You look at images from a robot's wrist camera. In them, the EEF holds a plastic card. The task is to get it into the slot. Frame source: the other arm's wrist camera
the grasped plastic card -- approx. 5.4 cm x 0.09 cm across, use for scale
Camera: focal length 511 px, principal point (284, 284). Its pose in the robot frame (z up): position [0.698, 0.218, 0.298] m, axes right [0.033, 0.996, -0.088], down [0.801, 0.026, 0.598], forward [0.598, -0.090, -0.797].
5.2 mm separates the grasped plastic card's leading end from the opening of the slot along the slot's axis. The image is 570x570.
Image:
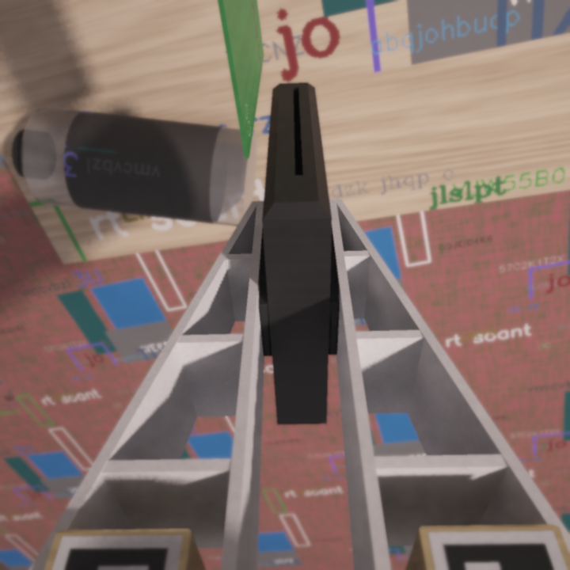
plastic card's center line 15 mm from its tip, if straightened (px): (251, 30)
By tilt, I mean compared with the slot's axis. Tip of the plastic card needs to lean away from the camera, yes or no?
No
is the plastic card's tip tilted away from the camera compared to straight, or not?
yes
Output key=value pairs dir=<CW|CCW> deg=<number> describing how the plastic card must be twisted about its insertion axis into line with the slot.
dir=CCW deg=1.5
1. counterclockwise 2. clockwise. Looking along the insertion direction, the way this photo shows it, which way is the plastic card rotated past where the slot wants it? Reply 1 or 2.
2
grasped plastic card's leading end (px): (256, 99)
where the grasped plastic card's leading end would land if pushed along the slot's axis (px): (257, 121)
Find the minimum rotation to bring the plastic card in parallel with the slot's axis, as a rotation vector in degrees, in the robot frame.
[0, -6, -3]
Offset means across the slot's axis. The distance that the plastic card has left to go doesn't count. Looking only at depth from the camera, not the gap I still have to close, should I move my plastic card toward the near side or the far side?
Toward the near side.
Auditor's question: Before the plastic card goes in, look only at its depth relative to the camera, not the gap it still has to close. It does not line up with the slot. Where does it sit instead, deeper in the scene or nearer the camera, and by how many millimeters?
Deeper in the scene, 2.6 mm
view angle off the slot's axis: 69.2 degrees
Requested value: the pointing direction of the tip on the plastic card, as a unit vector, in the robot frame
[0.99, 0.05, -0.13]
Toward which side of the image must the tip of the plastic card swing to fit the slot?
Left
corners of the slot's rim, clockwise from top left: (293, 88), (298, 87), (303, 173), (295, 173)
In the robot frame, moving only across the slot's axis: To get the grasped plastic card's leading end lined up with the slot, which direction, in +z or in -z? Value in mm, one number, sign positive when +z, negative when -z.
1.5
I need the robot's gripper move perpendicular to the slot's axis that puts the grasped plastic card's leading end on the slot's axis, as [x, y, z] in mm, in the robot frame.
[0.0, 9.7, 1.5]
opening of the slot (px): (297, 123)
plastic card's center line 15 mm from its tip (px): (246, 32)
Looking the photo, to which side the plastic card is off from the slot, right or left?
Left
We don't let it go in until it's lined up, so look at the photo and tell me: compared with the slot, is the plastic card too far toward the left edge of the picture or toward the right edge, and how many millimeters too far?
Toward the left edge, 9.5 mm
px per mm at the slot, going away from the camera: 1.6
